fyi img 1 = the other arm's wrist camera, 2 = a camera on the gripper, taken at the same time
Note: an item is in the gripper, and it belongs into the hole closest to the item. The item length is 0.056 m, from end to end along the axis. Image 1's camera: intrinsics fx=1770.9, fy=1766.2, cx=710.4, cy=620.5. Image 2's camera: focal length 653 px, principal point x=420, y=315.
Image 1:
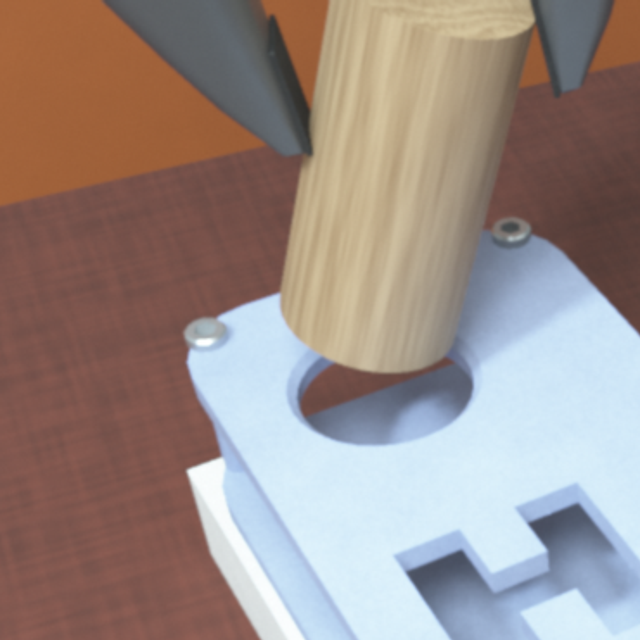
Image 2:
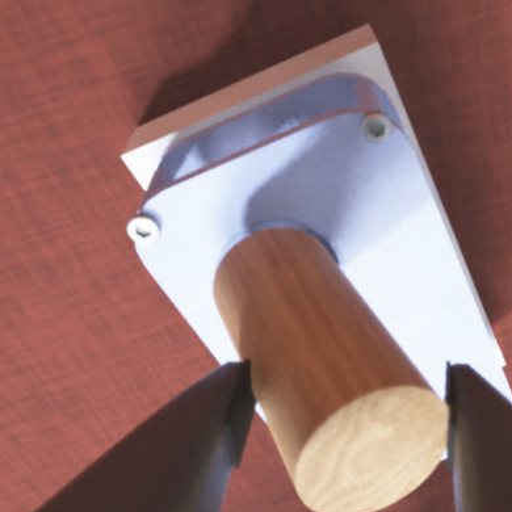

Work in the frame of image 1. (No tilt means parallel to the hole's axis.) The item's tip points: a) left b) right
a
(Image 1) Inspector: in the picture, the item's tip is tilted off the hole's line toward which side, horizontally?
Left
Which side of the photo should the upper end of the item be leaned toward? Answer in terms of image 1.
The left.
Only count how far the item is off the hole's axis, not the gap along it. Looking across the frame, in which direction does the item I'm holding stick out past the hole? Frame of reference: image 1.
To the left.
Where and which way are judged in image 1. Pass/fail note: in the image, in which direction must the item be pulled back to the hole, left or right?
Right
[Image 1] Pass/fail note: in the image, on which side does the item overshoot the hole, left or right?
Left
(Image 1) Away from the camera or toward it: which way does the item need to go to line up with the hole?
toward
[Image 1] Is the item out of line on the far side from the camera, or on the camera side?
On the far side from the camera, 4.4 mm.
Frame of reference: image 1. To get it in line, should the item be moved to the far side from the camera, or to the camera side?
To the camera side, 4.4 mm.
